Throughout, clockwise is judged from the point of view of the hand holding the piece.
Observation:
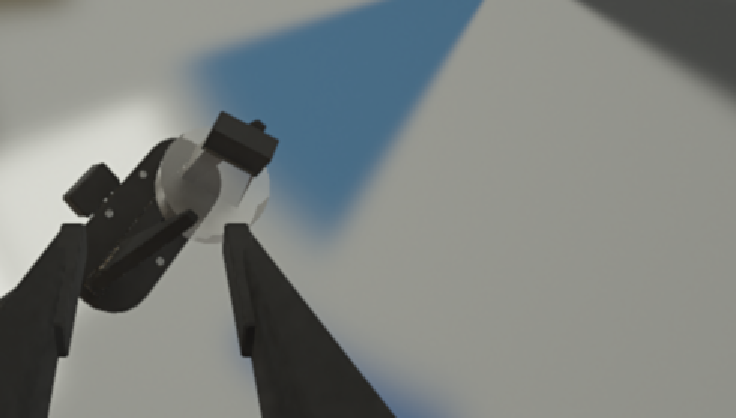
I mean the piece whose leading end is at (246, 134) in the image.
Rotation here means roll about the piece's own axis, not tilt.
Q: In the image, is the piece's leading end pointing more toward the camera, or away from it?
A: toward

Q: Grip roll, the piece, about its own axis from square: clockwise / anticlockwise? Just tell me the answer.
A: clockwise
